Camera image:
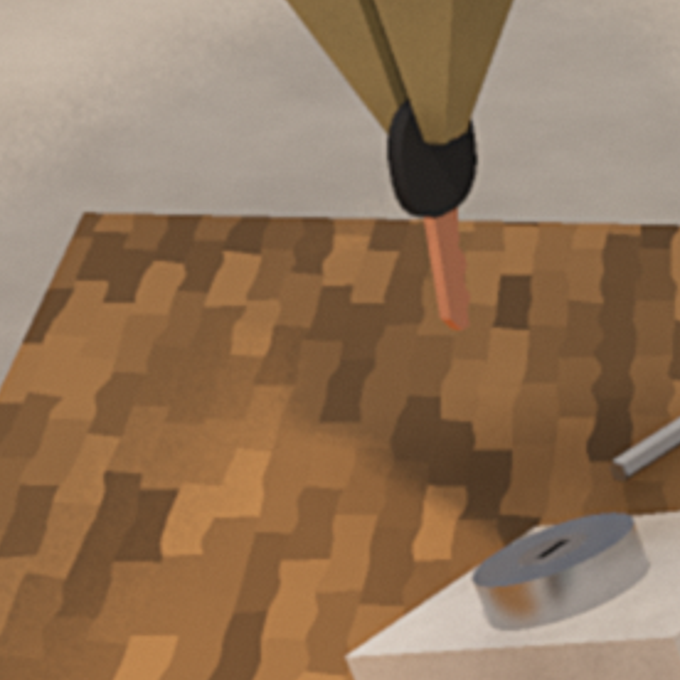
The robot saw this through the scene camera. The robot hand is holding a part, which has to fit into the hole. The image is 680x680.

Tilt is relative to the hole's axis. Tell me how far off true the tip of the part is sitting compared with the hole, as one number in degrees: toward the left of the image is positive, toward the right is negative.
11°
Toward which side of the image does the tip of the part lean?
Left
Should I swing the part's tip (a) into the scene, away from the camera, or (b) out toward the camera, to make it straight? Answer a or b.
b
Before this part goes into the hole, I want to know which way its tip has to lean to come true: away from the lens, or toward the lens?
Toward the lens
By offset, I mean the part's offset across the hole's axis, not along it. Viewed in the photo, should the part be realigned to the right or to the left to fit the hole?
Right
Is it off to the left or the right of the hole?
left
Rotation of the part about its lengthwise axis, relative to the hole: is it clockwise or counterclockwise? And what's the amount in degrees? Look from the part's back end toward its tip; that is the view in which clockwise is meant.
4° counterclockwise
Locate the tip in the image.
[460, 327]
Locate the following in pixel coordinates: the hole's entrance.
[552, 549]
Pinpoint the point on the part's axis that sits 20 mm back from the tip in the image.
[443, 217]
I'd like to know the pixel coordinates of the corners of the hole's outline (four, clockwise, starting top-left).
[534, 559], [560, 540], [570, 539], [544, 558]
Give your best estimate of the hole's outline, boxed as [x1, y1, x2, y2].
[534, 539, 570, 559]
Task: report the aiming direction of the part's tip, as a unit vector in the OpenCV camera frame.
[0.14, 0.87, 0.48]
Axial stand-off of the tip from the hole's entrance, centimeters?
4.32 cm
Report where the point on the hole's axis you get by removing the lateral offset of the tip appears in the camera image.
[468, 325]
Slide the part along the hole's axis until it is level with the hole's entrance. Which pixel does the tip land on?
[544, 550]
